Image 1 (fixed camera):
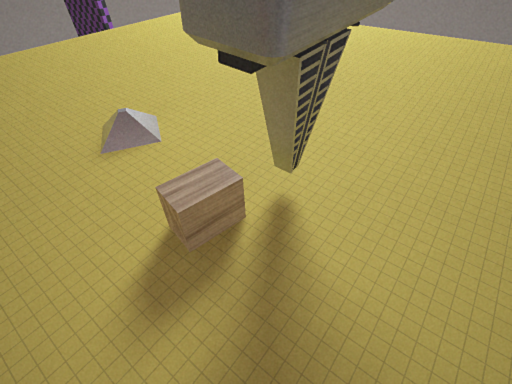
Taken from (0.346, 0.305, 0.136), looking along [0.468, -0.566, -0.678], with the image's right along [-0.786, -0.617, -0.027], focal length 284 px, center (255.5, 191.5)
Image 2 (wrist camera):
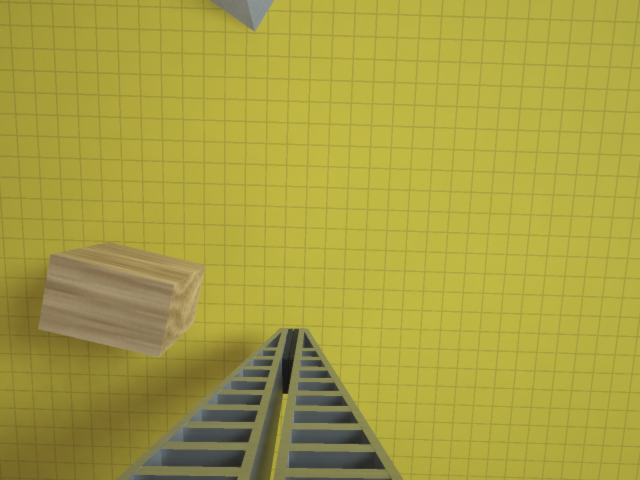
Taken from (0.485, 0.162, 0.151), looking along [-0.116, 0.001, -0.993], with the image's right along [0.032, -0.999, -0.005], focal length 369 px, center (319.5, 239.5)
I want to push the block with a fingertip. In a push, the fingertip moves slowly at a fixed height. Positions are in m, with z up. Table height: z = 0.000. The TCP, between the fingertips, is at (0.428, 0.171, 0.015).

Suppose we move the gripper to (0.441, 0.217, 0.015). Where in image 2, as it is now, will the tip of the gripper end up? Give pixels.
(173, 308)

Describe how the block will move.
It slides along with almost no turn.
